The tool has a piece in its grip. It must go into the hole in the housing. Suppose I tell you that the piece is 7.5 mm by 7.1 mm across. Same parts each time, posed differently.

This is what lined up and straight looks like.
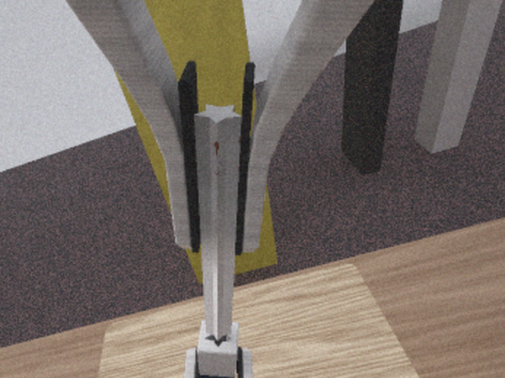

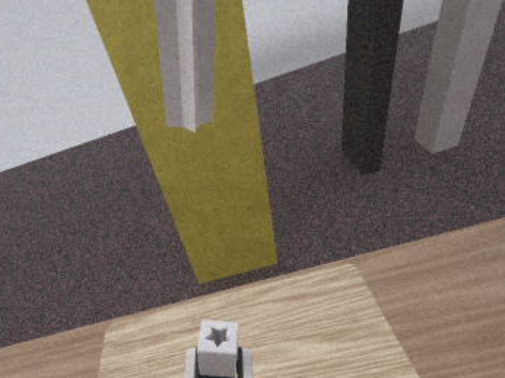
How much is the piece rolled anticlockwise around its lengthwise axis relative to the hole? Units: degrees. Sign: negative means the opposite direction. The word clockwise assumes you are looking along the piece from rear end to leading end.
24

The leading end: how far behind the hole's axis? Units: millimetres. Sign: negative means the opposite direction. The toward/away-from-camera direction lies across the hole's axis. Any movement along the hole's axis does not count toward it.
-1.1

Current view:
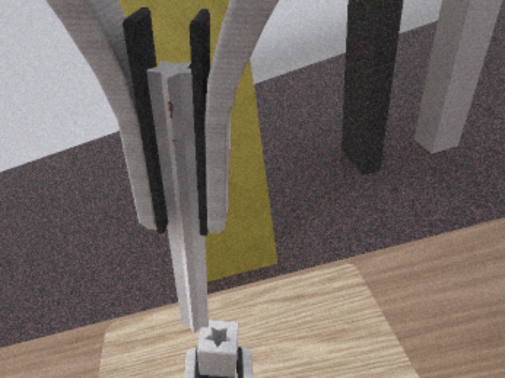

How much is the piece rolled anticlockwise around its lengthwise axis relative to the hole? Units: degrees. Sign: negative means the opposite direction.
-1

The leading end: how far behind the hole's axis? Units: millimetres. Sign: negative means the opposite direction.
-1.5

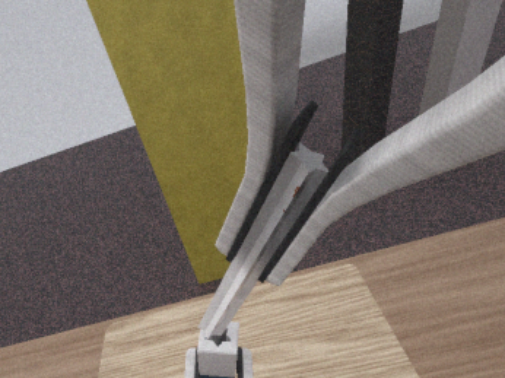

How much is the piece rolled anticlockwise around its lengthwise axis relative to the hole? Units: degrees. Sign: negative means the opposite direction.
-8

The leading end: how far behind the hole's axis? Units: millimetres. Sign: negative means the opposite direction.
1.9

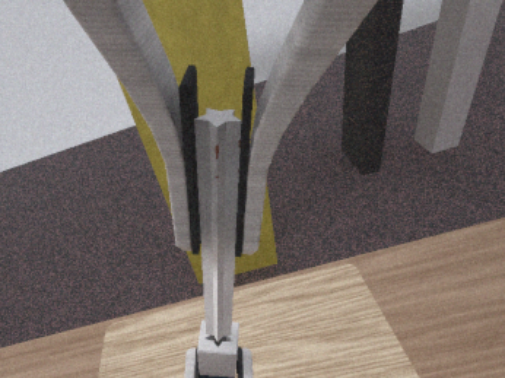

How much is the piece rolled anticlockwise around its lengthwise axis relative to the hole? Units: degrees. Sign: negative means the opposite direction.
0

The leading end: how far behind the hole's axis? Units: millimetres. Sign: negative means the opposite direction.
0.1

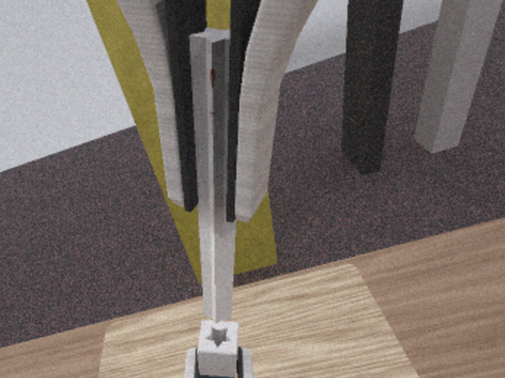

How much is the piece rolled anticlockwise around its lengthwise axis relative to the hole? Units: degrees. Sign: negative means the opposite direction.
-7

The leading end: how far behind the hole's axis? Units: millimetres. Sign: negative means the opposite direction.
-1.4

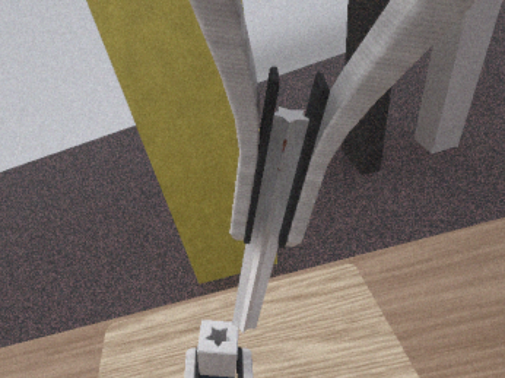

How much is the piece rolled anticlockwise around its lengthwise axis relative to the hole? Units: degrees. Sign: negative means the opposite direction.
-5

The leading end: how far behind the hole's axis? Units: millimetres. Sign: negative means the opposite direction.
4.7
